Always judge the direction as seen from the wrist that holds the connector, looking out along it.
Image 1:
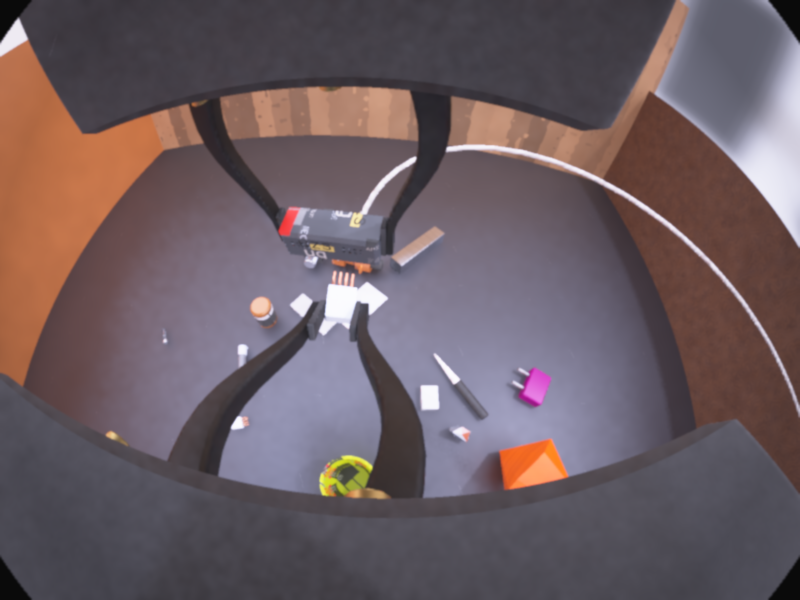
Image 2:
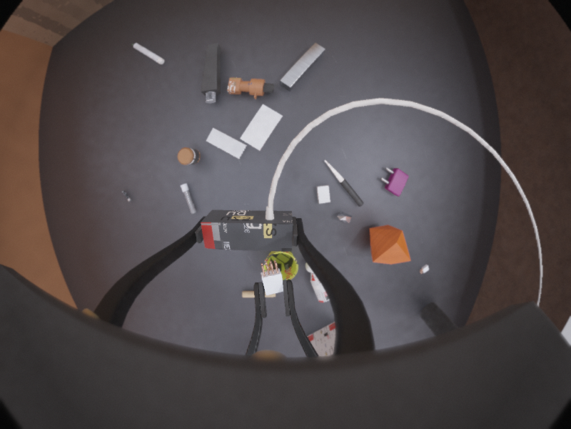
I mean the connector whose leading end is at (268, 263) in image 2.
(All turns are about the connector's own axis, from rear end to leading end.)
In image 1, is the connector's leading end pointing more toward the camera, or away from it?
Away
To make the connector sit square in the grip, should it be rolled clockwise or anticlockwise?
Anticlockwise
